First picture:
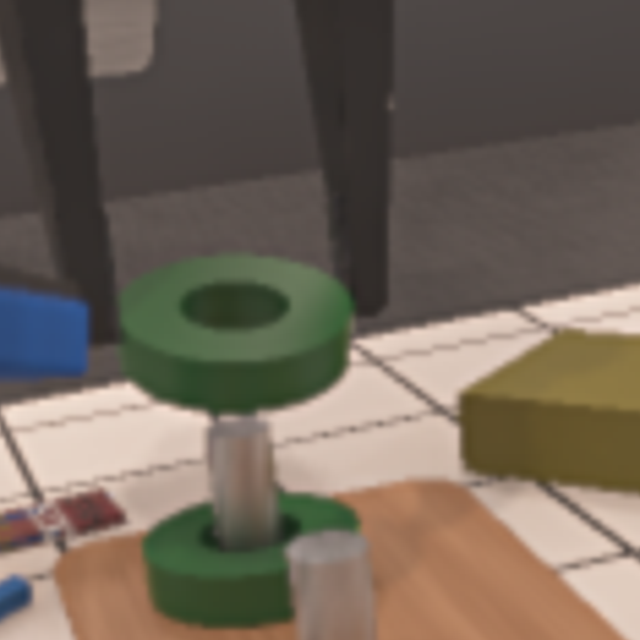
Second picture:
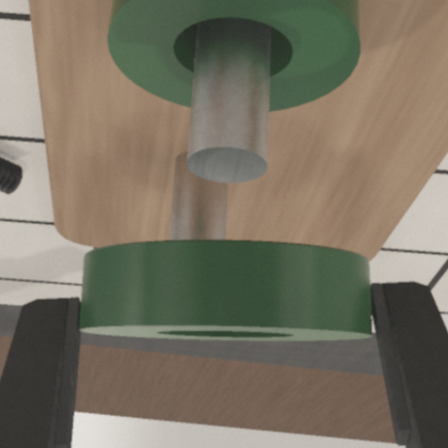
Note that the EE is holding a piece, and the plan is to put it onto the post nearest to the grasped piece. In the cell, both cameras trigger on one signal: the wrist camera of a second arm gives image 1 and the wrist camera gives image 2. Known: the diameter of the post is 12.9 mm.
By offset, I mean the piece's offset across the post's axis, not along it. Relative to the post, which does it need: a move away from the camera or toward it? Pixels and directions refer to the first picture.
away

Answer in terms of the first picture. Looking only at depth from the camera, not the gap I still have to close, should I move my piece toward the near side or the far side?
Toward the far side.

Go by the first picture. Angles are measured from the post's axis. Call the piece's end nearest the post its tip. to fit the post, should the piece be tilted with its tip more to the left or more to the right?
right

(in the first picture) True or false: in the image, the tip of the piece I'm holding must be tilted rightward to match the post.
True

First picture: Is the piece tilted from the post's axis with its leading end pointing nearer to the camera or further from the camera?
further

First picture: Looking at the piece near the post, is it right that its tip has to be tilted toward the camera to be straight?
Yes

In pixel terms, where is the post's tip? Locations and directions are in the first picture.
(236, 427)

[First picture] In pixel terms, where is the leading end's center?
(235, 358)

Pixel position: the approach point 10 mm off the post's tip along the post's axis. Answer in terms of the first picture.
(230, 377)

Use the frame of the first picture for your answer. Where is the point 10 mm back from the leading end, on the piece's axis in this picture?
(234, 310)

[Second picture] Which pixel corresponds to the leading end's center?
(226, 259)

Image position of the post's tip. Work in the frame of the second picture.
(227, 165)

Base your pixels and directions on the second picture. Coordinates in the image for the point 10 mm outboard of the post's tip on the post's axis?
(224, 224)

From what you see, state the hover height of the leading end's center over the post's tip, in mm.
14.5

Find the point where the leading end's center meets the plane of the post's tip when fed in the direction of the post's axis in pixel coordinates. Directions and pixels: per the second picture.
(230, 173)

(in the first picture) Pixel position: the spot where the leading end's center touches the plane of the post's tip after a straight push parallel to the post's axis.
(244, 430)

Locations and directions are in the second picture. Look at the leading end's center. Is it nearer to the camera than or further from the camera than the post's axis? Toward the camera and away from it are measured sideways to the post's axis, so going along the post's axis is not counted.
further

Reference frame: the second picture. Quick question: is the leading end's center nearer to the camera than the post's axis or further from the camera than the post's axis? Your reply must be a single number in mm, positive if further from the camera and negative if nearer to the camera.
2.9
